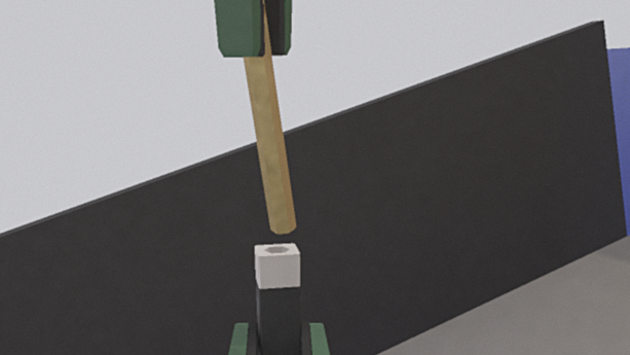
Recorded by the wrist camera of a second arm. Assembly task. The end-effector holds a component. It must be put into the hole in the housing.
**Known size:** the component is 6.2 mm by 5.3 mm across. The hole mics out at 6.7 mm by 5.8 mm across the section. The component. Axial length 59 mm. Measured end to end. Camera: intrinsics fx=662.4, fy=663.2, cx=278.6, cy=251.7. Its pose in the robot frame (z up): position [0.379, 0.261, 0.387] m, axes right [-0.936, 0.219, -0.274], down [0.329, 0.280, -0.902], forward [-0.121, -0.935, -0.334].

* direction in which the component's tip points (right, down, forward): [0.14, 0.89, 0.42]
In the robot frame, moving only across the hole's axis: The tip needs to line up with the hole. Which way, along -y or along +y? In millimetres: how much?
7 mm -y
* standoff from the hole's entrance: 7 mm
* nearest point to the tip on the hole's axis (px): [276, 222]
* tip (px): [283, 229]
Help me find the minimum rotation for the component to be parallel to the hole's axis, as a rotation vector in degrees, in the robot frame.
[6, -9, 2]
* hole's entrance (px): [276, 249]
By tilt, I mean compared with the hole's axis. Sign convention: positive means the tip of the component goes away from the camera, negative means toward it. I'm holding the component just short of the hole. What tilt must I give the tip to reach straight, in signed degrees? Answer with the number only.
-8
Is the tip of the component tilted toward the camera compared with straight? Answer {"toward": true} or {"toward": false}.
{"toward": false}
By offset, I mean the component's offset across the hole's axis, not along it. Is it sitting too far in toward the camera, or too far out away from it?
Too far in toward the camera
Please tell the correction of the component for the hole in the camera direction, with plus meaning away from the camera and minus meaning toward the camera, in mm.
+7 mm
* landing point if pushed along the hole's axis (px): [284, 257]
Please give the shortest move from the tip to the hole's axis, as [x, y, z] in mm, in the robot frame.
[0.2, -7.2, 0.1]
